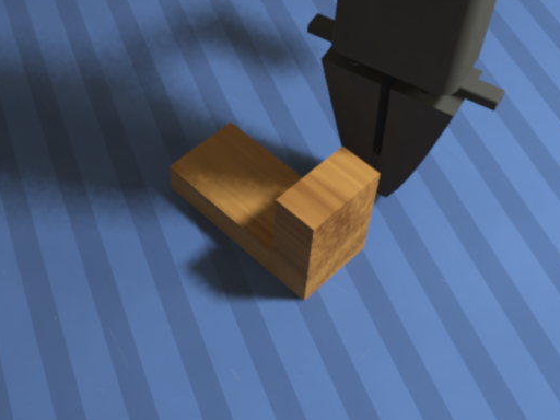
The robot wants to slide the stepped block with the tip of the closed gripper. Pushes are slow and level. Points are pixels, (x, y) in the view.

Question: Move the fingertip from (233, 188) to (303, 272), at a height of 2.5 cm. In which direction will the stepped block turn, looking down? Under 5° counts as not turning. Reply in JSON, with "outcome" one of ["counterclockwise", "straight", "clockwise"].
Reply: {"outcome": "counterclockwise"}
